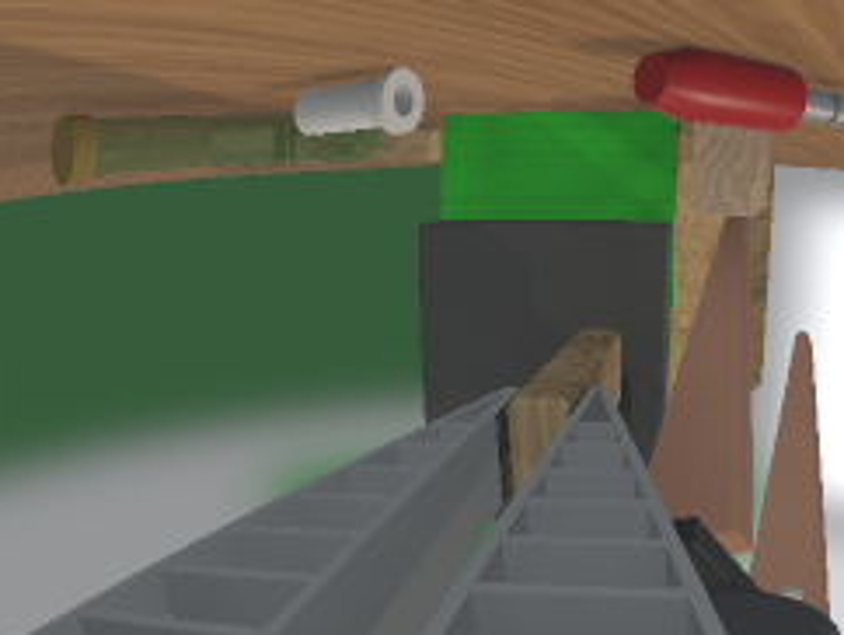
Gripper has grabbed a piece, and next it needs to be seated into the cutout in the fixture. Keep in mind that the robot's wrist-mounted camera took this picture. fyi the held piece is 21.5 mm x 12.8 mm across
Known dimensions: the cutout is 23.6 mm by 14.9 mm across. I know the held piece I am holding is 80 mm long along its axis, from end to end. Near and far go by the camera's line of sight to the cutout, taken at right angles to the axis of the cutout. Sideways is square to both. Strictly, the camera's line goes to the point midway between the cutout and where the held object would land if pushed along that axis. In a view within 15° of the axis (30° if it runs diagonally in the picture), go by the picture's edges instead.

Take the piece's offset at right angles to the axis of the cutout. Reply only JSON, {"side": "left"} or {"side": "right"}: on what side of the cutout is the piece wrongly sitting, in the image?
{"side": "left"}

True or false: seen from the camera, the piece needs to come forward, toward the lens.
False
